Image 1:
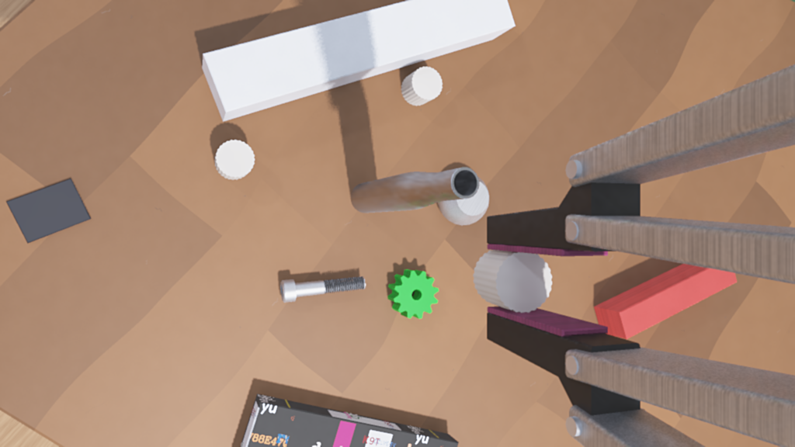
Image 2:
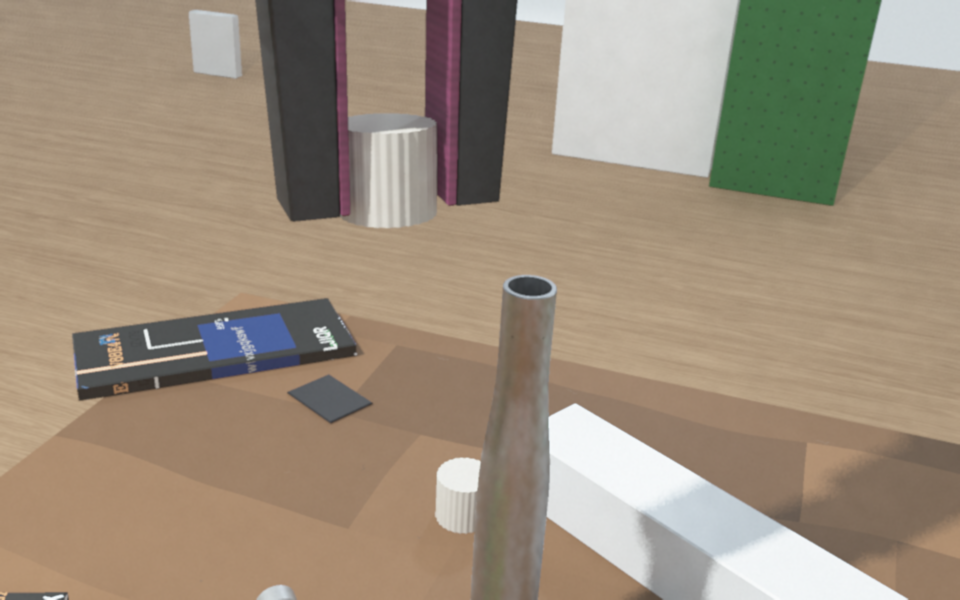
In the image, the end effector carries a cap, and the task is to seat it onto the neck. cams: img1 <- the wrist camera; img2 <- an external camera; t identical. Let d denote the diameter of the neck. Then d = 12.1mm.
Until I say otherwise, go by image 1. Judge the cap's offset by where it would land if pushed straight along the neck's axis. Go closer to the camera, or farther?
Closer.
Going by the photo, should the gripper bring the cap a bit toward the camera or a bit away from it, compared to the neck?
A bit toward the camera, 2.3 mm.
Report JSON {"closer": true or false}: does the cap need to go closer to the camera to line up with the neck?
{"closer": true}
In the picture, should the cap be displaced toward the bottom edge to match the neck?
No
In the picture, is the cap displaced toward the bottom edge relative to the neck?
Yes
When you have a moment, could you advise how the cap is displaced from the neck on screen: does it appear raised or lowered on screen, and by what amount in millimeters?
Lowered, 33.5 mm
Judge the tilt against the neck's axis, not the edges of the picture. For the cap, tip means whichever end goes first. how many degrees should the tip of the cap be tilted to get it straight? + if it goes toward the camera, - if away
+6°
